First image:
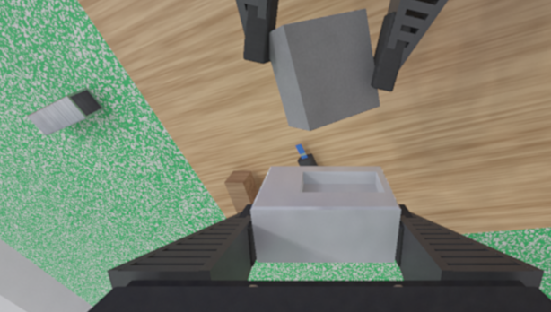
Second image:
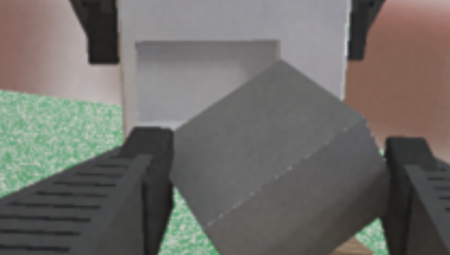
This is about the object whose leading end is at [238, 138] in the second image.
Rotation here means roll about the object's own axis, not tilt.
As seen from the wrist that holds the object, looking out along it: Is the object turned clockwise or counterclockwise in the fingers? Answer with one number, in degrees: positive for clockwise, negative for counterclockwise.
-29
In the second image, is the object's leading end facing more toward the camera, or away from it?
Away
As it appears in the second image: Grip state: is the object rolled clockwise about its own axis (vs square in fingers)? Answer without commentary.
No
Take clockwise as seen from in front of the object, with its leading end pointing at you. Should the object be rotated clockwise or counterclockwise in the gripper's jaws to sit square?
Counterclockwise
